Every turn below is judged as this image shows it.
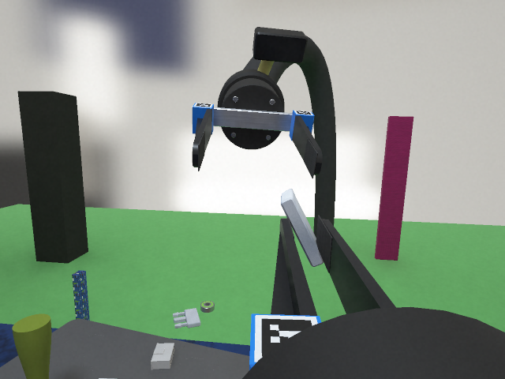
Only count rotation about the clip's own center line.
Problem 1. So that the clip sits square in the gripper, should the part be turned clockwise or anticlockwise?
Clockwise
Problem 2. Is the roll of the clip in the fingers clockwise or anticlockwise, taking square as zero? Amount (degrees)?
Anticlockwise, 27.7 degrees
